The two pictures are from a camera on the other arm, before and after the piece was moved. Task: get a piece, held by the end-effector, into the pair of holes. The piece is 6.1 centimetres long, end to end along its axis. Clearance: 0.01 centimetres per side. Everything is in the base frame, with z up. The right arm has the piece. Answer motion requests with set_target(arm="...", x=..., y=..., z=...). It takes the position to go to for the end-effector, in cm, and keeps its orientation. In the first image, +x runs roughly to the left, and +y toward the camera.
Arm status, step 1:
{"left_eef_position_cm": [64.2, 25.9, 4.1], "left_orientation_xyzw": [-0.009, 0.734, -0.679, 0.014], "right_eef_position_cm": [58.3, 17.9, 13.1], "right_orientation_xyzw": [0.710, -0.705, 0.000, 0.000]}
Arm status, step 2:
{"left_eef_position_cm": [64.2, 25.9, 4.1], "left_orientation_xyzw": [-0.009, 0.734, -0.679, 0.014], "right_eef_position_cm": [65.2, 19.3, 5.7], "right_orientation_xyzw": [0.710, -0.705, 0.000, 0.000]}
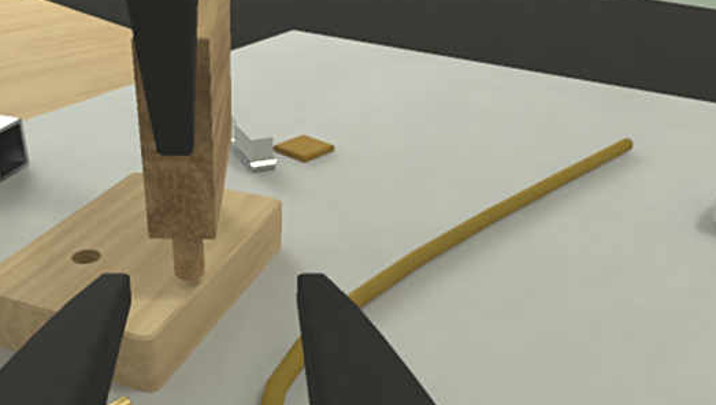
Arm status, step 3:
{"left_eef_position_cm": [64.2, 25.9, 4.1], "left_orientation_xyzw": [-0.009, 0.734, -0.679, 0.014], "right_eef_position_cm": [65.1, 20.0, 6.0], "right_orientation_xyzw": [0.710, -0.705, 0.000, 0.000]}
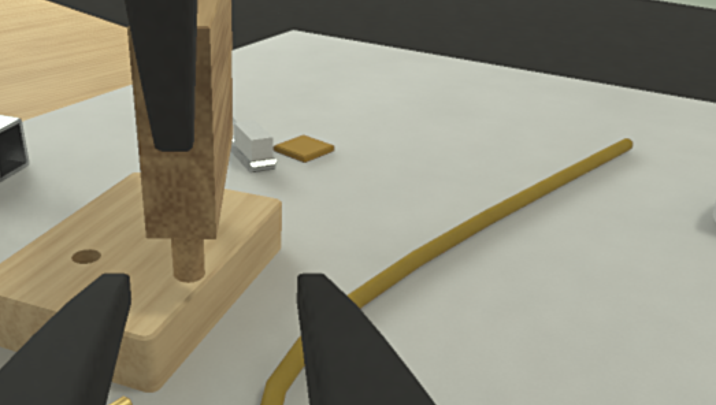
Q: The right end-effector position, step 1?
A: [58.3, 17.9, 13.1]
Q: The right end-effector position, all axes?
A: [65.1, 20.0, 6.0]
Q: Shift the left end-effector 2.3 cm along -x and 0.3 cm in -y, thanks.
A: set_target(arm="left", x=61.9, y=25.6, z=4.1)
